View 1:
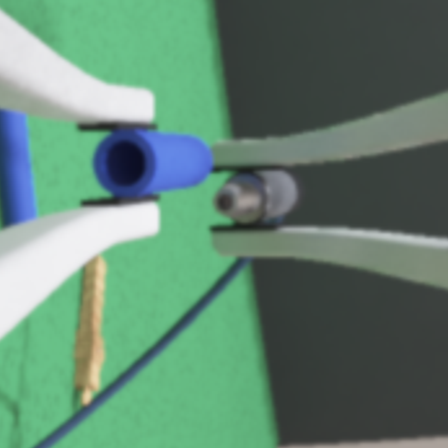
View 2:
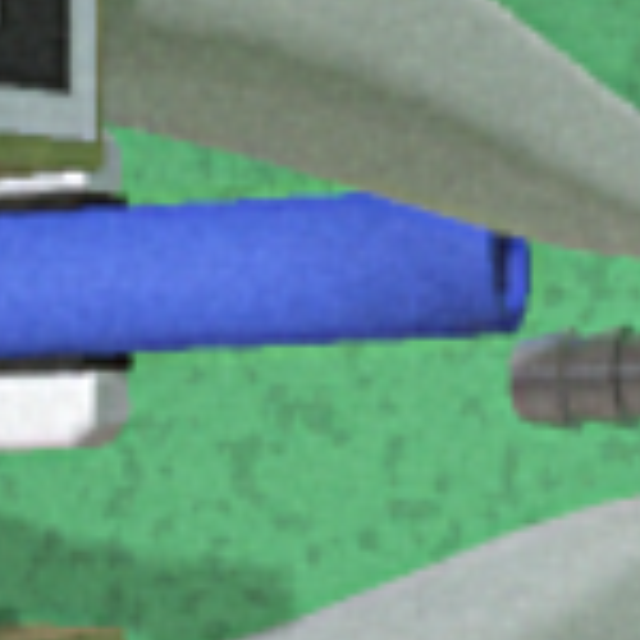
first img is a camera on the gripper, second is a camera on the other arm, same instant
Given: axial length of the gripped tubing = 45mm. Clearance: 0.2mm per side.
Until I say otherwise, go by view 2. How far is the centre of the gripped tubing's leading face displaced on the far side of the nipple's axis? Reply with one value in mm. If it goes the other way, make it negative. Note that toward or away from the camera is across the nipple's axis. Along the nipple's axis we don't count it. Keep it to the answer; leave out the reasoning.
7.2
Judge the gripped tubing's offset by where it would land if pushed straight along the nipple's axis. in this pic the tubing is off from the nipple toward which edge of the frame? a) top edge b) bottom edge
a
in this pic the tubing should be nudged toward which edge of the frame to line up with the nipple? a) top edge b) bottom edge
b
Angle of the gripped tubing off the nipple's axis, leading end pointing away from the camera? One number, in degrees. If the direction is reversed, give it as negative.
5
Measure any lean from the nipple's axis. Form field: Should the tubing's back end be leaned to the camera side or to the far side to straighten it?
The back end should be leaned 5° to the far side.
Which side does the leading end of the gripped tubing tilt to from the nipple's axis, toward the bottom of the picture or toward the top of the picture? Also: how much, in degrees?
0 degrees
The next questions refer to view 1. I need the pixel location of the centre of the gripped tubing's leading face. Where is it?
(186, 161)
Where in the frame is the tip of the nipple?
(225, 202)
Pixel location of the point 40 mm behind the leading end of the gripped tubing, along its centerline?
(133, 163)
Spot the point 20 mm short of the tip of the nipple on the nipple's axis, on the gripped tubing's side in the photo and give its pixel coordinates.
(196, 207)
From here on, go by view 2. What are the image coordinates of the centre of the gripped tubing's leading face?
(511, 259)
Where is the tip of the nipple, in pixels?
(523, 381)
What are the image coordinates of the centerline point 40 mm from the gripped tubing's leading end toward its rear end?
(22, 285)
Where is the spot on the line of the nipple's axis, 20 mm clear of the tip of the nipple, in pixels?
(267, 392)
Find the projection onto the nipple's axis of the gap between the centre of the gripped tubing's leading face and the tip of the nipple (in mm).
3.2 mm
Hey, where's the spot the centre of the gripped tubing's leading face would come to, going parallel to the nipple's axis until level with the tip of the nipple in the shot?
(552, 257)
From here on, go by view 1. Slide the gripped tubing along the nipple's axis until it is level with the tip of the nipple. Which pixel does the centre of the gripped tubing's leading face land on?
(191, 161)
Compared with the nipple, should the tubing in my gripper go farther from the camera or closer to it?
It should go closer to the camera.
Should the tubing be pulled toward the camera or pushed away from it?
pulled
